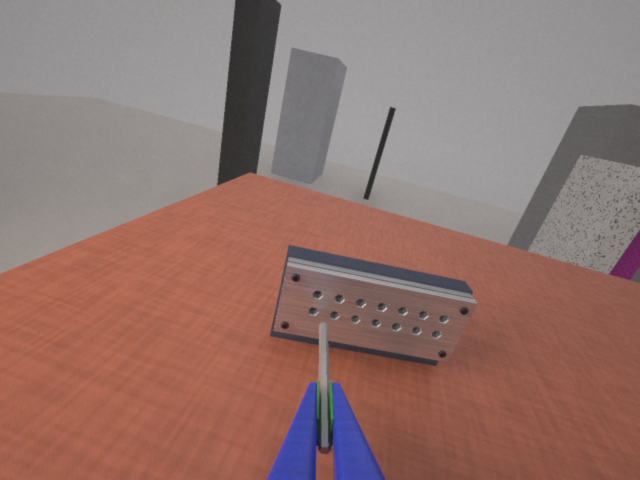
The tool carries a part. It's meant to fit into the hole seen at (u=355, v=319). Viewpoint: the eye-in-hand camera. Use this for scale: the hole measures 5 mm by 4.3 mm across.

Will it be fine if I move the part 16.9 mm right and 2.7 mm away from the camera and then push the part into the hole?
No. Turn the part 12.1° clockwise, as seen from its back end. Then make that move, and push it straight in.
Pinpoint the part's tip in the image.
(323, 325)
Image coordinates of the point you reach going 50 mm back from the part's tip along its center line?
(324, 412)
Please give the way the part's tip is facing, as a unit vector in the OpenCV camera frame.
[0.00, -0.41, 0.91]
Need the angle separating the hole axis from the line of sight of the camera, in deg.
38.5°
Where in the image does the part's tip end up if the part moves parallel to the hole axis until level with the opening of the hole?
(323, 317)
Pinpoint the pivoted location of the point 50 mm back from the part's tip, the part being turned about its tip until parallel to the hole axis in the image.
(324, 412)
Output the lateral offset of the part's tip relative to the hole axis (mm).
17.1 mm
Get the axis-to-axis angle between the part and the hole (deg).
0.0°
